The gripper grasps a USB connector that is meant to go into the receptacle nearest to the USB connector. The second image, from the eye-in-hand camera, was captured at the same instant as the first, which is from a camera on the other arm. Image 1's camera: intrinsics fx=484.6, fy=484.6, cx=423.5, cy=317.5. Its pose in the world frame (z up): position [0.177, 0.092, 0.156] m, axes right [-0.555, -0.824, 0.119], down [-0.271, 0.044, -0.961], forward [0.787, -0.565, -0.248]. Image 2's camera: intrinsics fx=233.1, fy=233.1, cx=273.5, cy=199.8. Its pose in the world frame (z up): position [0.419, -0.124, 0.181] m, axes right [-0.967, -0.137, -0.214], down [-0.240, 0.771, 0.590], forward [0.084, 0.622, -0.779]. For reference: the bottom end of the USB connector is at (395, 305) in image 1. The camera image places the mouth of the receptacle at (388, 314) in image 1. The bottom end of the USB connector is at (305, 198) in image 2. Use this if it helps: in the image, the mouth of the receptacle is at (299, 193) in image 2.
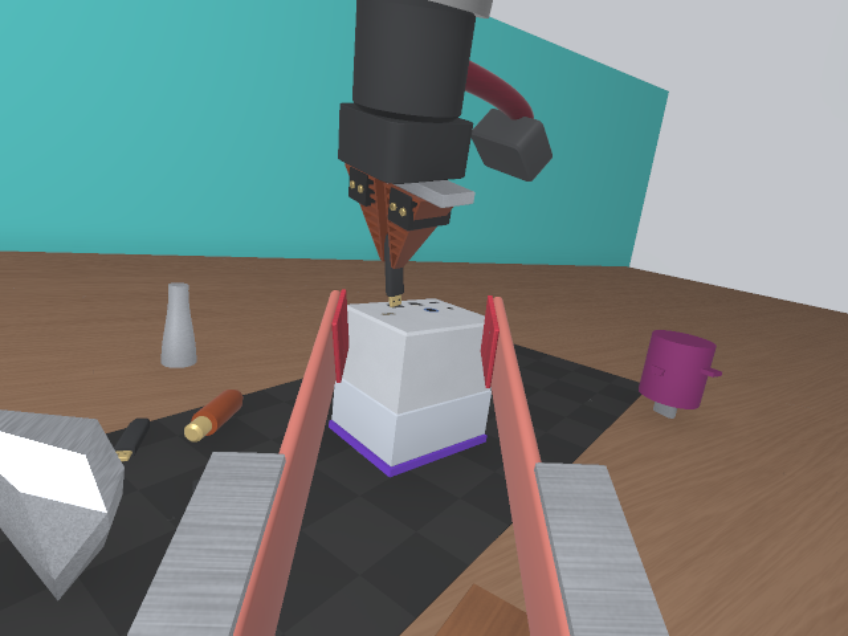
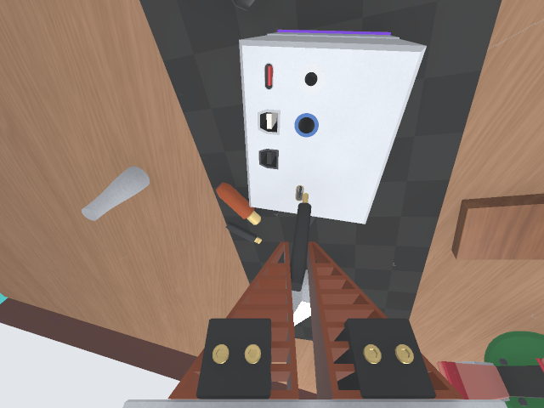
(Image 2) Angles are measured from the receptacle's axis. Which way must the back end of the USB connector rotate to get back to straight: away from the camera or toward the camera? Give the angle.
Toward the camera, 11°

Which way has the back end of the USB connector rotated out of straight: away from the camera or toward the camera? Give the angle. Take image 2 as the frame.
Away from the camera, 11°

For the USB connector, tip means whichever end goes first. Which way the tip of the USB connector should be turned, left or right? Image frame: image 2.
It should be turned to the right.

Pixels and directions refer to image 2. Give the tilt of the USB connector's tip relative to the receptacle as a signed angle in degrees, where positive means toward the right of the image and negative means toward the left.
-3°

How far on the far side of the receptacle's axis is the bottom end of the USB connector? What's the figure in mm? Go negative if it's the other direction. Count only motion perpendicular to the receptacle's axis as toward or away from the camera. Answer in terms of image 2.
-2.1

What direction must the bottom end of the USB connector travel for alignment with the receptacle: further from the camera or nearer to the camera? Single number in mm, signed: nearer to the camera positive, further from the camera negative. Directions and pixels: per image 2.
-2.1

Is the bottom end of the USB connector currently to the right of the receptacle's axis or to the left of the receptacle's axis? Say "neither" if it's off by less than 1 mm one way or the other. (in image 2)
Right

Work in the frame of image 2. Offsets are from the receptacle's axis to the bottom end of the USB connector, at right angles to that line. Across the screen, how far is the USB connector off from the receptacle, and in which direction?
3.3 mm to the right

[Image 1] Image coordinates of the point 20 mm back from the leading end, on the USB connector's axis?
(394, 273)

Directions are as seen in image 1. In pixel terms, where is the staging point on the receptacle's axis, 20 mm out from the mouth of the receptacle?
(391, 281)

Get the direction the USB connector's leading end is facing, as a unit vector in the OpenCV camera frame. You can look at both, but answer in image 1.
[0.01, 0.91, 0.41]

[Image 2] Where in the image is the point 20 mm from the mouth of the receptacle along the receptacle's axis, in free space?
(293, 219)

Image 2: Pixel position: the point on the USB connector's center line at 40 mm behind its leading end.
(296, 279)

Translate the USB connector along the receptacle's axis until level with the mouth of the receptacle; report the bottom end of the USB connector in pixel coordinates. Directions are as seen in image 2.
(306, 191)

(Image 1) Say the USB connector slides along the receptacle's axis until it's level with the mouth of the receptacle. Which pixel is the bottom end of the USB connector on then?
(394, 315)
